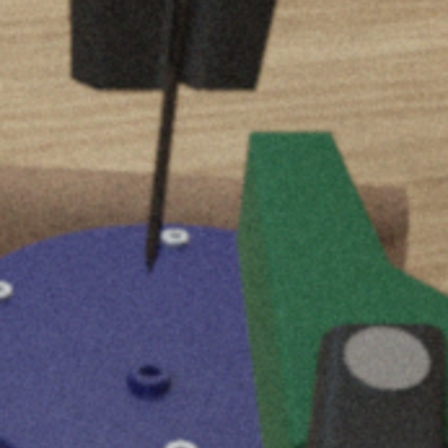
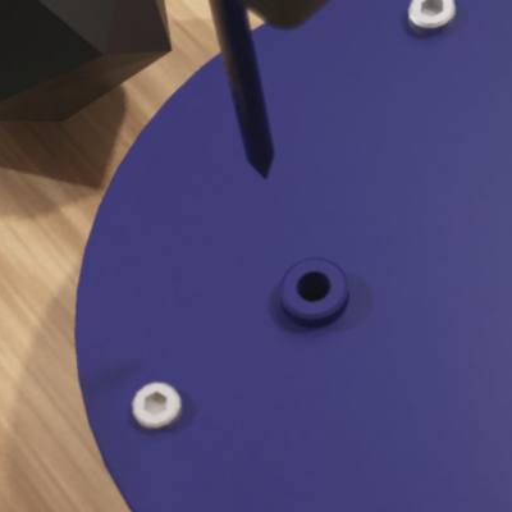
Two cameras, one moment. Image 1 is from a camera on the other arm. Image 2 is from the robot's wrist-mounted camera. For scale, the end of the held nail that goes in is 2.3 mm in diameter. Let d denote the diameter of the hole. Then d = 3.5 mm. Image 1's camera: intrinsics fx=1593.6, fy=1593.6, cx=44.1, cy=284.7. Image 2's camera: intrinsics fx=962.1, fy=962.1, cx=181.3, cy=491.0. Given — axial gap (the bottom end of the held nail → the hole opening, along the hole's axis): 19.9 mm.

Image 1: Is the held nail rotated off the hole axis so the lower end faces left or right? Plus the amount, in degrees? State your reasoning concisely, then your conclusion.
Lower end at [149, 273]
30 mm back along its center line: [170, 96]
If it were straight, that would be at [159, 93]
The difference has a component of 11.2 px right
At about 6.98 px/mm, that's 11.2 / 6.98 = 1.6 mm
Its tail end leans asin(1.6 / 30) = 3° that way, so its lower end points left
Final answer: 3° left

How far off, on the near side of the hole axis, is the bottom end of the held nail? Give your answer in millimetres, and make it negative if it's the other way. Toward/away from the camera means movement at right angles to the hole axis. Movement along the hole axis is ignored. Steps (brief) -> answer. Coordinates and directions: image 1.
Image 1: lower end at [149, 273], hole at [149, 371]
Image 2: lower end at [265, 177], hole at [313, 286]
Let g be the gap along the axis, d the offset away from image 1's camera, and s the offset to the right in image 1
s ≈ -0.9 mm
In image 1 it looks 15.0 mm out along the axis: 0.83 g + 0.56 d = 15.0
In image 2 it looks -2.9 mm across the axis (right is positive): 0.97 d + 0.25 s = -2.9
Solving: g = 19.9 mm, d = -2.8 mm
Final answer: +2.8

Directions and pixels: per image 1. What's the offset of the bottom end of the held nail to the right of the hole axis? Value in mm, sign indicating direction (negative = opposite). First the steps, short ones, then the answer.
Lower end at [149, 273], hole at [149, 371]
Gap along the axis ≈ 19.9 mm
Pushed straight in, it lands at [143, 380]
Its miss has a component of 5.6 px left
Scale that way ≈ 6.24 px/mm
Offset = 5.6 / 6.24 = 0.9 mm
Final answer: -0.9

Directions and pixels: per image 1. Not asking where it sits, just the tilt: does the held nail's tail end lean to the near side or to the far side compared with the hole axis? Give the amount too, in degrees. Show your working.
Lower end at [149, 273]
30 mm back along its center line: [170, 96]
If it were straight, that would be at [159, 93]
The difference has a component of 2.5 px to the near side
At about 2.84 px/mm, that's 2.5 / 2.84 = 0.9 mm
Its tail end leans asin(0.9 / 30) = 2° that way, so its lower end points to the far side
Final answer: 2° to the near side

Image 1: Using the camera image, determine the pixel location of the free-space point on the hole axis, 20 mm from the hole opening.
[155, 263]

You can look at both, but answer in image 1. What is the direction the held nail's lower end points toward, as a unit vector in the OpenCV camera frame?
[-0.06, 0.84, 0.54]

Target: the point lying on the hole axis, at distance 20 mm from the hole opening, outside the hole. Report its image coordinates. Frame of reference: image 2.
[299, 172]

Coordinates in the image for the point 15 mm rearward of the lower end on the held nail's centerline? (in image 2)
[240, 63]

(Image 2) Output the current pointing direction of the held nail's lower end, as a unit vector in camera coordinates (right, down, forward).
[0.20, 0.22, 0.95]

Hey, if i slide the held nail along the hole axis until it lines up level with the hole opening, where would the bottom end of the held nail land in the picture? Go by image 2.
[285, 289]

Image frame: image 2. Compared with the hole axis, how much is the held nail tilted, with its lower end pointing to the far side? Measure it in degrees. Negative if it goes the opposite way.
+3

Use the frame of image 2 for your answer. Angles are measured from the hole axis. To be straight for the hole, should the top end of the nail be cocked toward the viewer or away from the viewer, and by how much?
Away from the viewer, 3°
